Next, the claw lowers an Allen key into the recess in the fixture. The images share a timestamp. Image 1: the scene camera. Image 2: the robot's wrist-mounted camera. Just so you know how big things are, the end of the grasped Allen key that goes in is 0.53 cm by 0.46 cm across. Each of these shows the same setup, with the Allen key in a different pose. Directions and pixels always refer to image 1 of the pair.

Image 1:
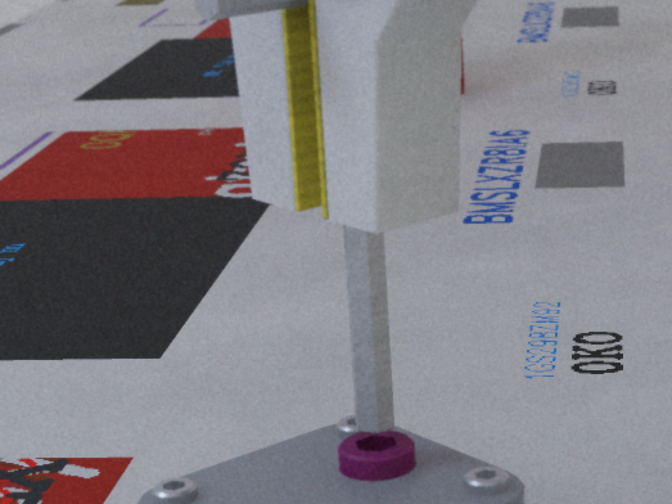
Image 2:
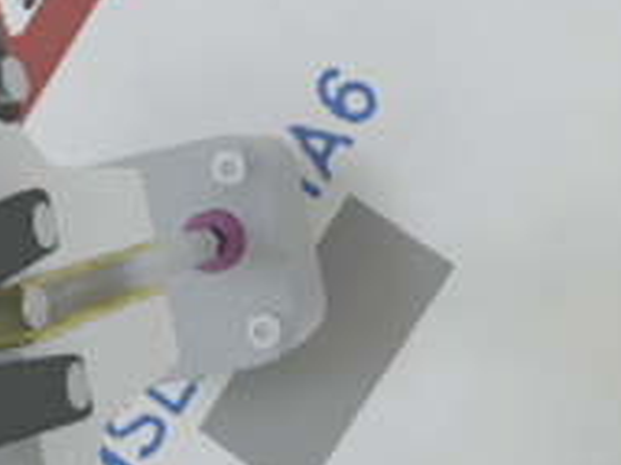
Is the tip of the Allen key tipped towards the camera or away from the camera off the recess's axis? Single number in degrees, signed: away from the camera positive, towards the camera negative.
0

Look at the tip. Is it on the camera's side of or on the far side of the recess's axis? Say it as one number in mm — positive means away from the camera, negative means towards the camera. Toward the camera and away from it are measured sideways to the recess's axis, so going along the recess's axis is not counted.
0.0
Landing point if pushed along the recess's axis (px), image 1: [376, 443]
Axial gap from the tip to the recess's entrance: 2.1 mm

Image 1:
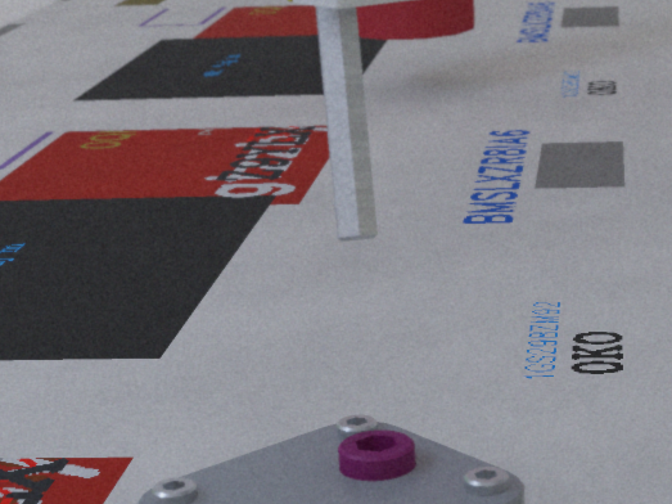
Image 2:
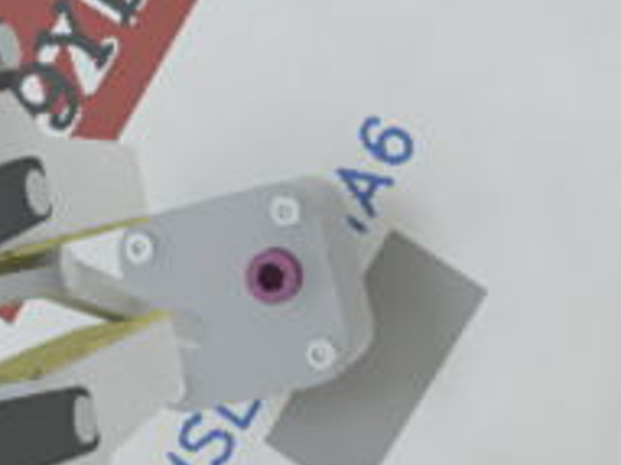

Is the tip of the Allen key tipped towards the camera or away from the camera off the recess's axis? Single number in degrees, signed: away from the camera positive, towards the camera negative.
-19

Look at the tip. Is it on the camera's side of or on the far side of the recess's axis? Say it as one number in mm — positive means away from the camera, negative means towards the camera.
-4.6
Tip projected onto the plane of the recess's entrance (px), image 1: [371, 457]
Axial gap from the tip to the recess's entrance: 28.3 mm

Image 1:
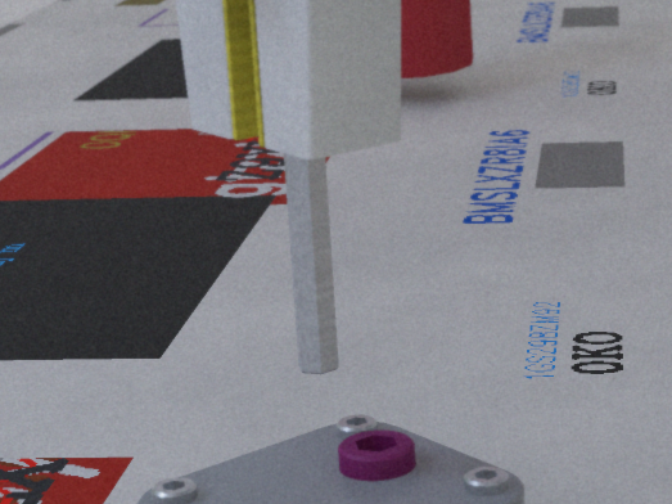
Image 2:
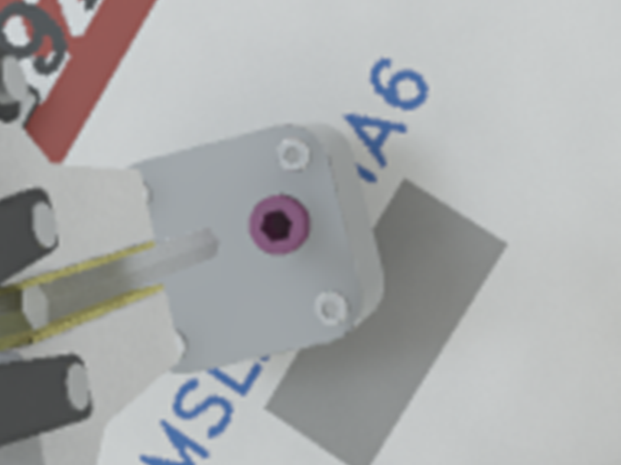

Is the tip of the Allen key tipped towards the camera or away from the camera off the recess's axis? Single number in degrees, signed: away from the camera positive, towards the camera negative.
0

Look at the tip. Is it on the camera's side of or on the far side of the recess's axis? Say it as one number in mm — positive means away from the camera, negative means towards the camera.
-4.4
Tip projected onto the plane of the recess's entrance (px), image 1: [325, 460]
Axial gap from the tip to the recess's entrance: 12.2 mm

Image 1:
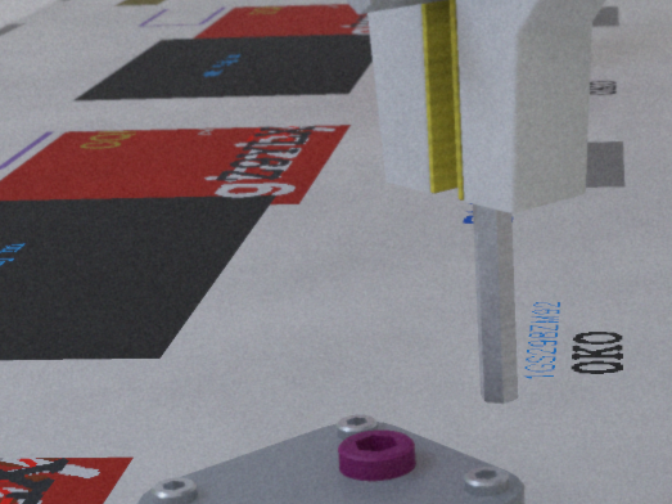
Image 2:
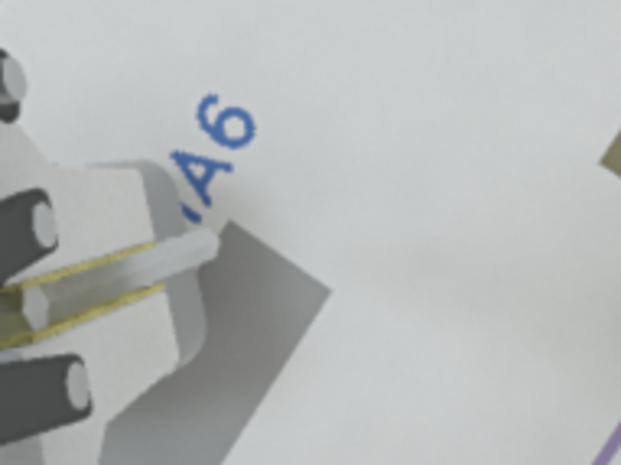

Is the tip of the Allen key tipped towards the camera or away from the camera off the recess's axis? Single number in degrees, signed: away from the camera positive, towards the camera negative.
0

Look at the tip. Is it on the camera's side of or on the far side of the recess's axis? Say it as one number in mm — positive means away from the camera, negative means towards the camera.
13.3
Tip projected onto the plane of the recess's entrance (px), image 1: [499, 399]
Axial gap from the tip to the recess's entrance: 0.2 mm
